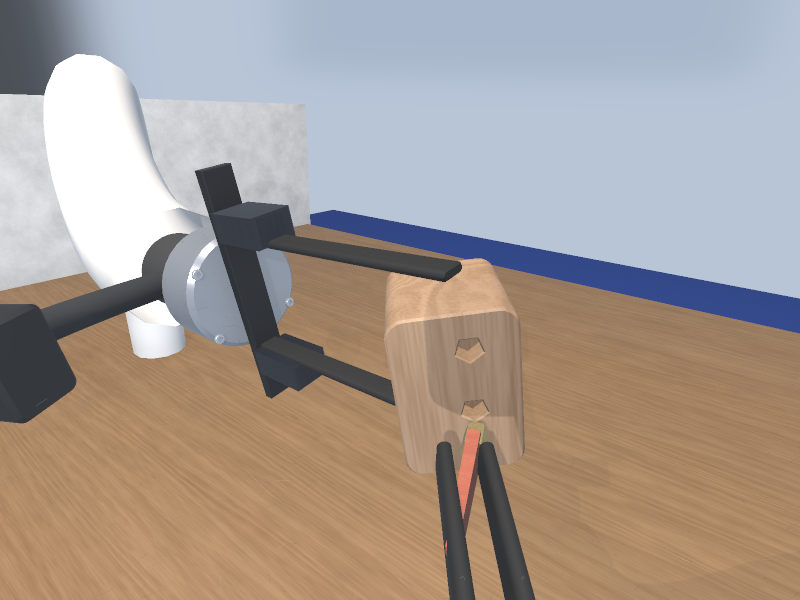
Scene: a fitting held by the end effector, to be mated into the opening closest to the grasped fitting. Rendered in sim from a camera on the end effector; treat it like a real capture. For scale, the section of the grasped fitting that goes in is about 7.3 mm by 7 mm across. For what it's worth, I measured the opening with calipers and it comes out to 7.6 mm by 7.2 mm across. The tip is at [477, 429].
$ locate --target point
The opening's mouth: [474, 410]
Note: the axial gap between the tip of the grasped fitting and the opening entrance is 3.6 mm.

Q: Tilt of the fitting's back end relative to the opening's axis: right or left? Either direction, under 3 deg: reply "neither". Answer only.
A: left

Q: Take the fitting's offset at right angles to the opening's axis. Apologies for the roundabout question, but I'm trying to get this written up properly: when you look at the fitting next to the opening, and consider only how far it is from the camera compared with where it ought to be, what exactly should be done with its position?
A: Move it closer to the camera

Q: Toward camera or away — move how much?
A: 3.7 mm toward the camera.

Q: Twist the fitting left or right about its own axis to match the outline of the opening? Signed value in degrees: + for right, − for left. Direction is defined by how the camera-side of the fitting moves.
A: -2.9

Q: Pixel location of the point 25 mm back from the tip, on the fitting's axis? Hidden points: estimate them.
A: [463, 499]

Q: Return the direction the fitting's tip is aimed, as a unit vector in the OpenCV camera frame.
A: [0.28, -0.45, 0.85]

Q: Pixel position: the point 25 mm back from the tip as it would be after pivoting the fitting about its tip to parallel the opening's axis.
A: [494, 499]

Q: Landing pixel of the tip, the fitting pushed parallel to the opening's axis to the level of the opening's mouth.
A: [475, 420]

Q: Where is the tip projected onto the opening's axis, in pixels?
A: [476, 418]
